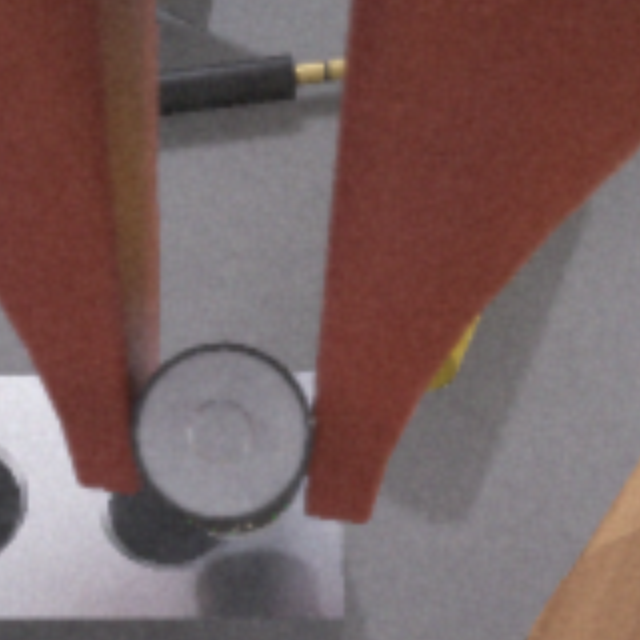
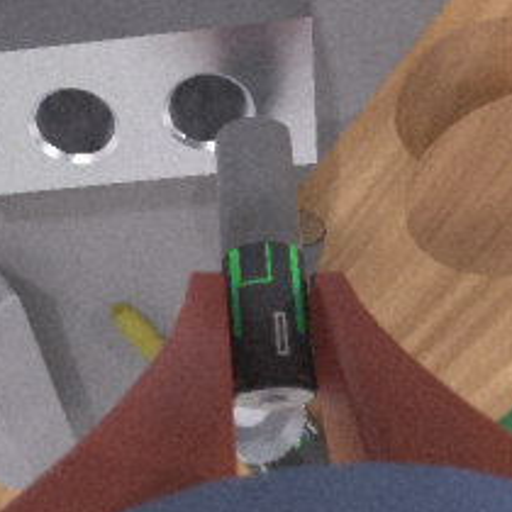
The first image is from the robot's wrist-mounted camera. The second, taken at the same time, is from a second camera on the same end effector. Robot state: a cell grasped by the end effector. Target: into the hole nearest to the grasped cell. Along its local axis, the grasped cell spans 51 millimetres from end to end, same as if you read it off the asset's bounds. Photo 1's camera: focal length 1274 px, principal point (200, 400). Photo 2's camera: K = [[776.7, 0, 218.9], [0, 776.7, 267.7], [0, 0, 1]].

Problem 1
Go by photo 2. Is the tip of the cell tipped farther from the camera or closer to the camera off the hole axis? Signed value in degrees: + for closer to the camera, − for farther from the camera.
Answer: 20
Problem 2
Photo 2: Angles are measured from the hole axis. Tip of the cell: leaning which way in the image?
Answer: Left
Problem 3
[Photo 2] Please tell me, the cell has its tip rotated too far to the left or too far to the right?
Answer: Too far to the left.
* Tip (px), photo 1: (236, 478)
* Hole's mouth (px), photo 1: (170, 500)
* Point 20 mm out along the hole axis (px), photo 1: (158, 428)
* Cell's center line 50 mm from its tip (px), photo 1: (221, 433)
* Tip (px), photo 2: (252, 137)
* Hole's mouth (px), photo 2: (208, 112)
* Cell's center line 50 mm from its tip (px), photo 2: (273, 399)
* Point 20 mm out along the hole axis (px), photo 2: (208, 178)
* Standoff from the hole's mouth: 8 mm
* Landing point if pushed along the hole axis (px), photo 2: (250, 111)
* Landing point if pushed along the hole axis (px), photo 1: (237, 506)
